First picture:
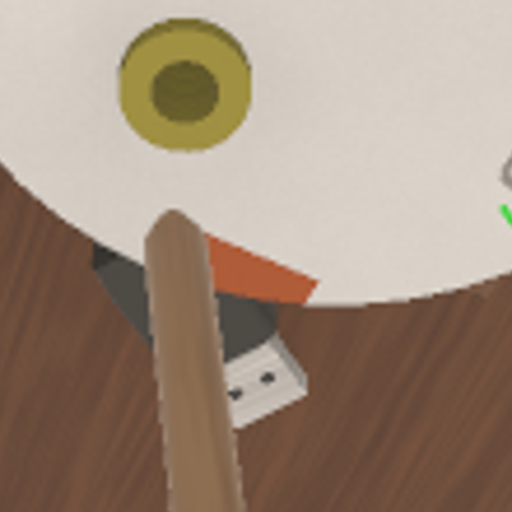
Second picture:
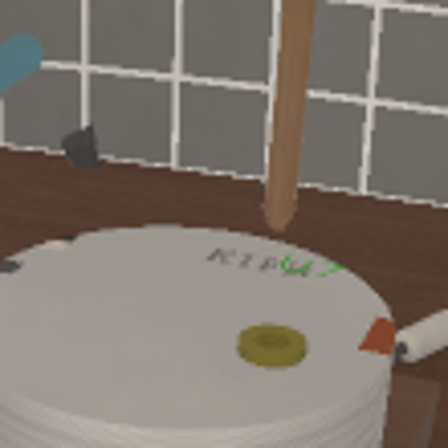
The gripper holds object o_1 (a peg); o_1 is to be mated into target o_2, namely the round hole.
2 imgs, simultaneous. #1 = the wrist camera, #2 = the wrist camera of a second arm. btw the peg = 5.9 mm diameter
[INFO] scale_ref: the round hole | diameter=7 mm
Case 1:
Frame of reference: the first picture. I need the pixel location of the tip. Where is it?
(172, 221)
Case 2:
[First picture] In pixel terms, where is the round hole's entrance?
(184, 92)
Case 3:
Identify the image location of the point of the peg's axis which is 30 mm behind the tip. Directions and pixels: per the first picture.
(199, 441)
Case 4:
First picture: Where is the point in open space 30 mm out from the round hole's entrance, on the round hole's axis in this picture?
(181, 265)
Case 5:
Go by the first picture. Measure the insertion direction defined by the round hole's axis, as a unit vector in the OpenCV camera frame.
[0.01, -0.75, 0.67]
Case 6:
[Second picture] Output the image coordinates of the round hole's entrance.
(272, 340)
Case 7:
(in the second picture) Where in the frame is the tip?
(277, 227)
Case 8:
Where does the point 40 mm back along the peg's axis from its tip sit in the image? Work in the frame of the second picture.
(298, 15)
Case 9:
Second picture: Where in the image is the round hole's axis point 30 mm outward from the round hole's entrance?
(283, 197)
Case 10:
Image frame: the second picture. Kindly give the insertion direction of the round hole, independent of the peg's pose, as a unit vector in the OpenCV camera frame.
[-0.01, 0.89, 0.46]
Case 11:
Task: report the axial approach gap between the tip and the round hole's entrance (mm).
24.3 mm
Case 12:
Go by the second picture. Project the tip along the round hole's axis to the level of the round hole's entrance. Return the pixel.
(268, 342)
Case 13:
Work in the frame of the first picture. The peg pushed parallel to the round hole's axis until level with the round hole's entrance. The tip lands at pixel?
(176, 84)
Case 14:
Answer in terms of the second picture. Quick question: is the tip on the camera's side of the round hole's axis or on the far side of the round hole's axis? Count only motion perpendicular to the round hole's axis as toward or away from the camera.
camera's side
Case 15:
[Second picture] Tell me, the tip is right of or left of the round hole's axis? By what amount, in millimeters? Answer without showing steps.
left, 0.7 mm
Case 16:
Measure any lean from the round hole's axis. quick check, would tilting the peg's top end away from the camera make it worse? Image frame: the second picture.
yes
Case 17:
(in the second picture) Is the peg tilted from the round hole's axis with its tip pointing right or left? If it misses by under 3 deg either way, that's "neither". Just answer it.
neither
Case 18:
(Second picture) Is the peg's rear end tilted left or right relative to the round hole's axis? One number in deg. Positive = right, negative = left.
2
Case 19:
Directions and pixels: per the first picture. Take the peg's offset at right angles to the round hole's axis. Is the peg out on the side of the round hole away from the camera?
No
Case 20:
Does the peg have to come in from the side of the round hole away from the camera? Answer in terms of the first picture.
No
